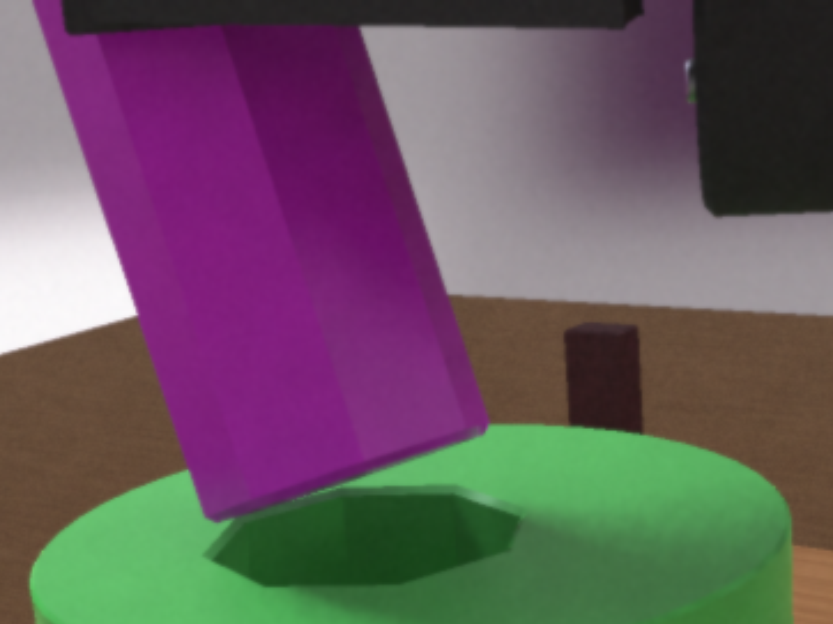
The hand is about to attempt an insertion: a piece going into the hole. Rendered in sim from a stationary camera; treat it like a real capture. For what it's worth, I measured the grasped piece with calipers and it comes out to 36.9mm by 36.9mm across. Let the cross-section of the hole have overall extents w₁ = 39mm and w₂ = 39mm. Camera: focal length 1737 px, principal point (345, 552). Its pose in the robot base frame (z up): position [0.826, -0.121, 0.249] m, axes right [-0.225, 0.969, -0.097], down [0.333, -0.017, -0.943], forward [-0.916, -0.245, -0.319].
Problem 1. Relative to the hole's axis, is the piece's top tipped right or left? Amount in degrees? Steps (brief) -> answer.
Leading end at (351, 478)
50 mm back along its center line: (231, 116)
If it were straight, that would be at (312, 88)
The difference has a component of 86.2 px left
At about 7.87 px/mm, that's 86.2 / 7.87 = 11.0 mm
Its top leans asin(11.0 / 50) = 13° that way, so its leading end points right
=> left, 13°

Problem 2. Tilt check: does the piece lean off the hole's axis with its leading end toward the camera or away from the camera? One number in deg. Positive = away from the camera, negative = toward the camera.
-17

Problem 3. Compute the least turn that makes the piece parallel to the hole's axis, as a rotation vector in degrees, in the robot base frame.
[-17, 13, 0]

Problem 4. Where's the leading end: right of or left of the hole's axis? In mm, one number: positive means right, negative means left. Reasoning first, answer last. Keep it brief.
Leading end at (351, 478), hole at (366, 531)
Gap along the axis ≈ 7.5 mm
Pushed straight in, it lands at (356, 532)
Its miss has a component of 9.9 px left
Scale that way ≈ 7.5 px/mm
Offset = 9.9 / 7.5 = 1.3 mm
=> -1.3

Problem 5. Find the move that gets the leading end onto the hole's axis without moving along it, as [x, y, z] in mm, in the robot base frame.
[-0.3, 1.3, 0.0]

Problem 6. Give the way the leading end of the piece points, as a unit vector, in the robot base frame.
[0.22, 0.28, -0.93]
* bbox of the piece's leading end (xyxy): [222, 435, 480, 521]
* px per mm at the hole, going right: 7.5
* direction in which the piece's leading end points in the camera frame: [0.31, 0.95, 0.02]
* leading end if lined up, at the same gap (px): (361, 477)
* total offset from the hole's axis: 1.3 mm
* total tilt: 21°
